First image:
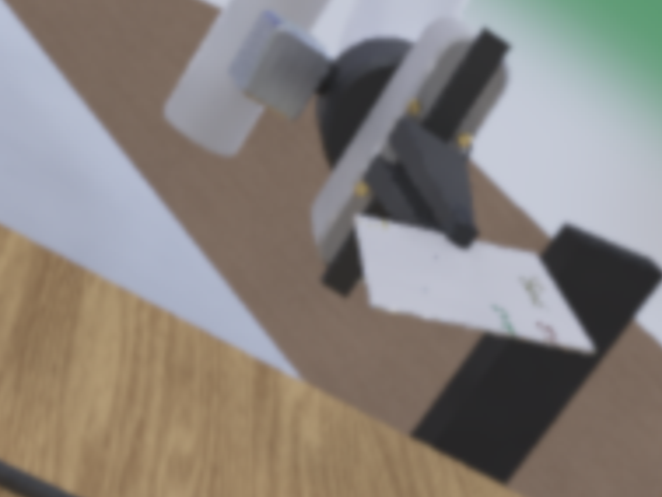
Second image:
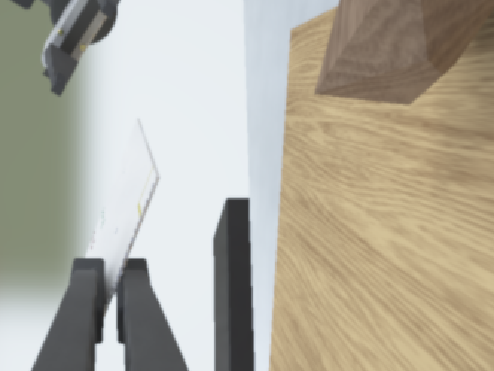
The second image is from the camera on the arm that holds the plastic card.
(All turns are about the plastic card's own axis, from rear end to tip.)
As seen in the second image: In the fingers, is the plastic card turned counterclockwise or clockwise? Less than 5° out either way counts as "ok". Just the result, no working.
Clockwise
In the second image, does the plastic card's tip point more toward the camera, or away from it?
Away
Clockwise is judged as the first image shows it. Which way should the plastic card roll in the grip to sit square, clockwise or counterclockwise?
Clockwise
